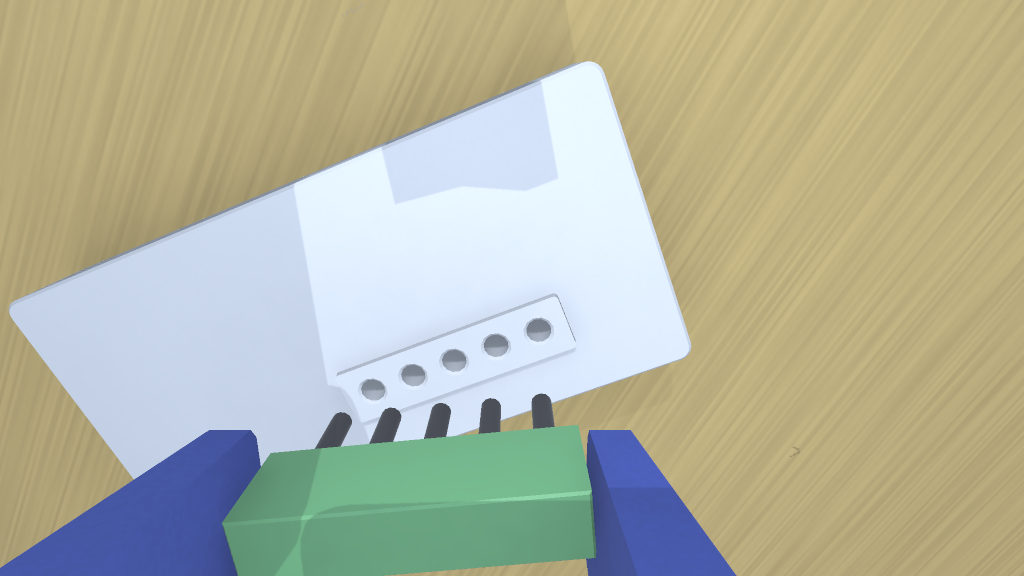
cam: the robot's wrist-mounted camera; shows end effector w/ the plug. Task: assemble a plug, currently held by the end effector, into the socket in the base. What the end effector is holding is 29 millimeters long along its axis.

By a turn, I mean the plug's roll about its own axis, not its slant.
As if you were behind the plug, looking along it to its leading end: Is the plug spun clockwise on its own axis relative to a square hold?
No
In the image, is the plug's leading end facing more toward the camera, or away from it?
Away
